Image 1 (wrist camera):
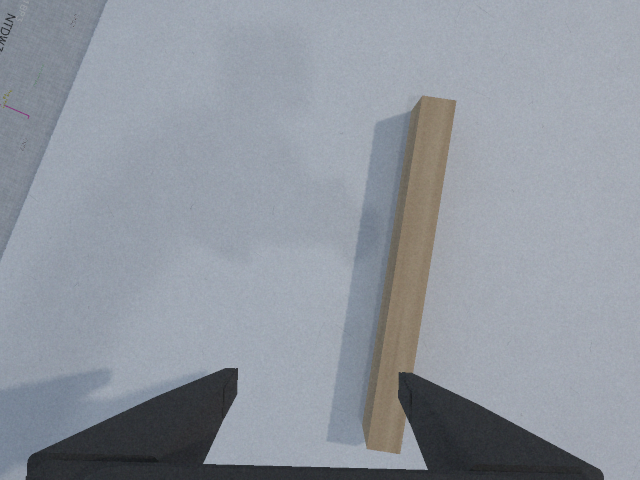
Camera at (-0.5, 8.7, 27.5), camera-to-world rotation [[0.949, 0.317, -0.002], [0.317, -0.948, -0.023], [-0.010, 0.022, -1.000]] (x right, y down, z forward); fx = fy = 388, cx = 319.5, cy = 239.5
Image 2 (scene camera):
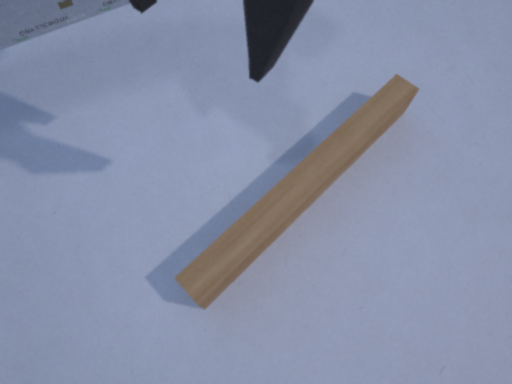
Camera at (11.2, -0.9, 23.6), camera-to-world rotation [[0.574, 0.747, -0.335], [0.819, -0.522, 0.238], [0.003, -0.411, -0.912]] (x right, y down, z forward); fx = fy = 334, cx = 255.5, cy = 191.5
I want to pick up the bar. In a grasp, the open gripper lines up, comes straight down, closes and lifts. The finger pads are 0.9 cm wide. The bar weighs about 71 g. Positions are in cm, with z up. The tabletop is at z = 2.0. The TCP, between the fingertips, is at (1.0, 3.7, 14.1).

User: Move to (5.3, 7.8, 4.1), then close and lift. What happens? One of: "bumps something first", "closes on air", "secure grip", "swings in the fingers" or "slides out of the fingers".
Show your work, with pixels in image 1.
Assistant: Open fingertips: (363, 275) and (456, 277)
Their height above the table: 2.1 cm
Way in: clear.
The fingers overlap it by 0.7 cm from their tips.
Width at the pads: 2.0 cm
Once gripped, the pads press on it about 5° from head-on.
Weight: about 71 g
Center of mass: (406, 274), 0.1 cm horizontally from the middle of where it's gripped
The pads can hold that.
Answer: secure grip

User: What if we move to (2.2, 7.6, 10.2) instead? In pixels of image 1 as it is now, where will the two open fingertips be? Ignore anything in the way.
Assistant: (310, 274) and (436, 276)

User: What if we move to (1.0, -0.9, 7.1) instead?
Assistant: (239, 412) and (345, 414)
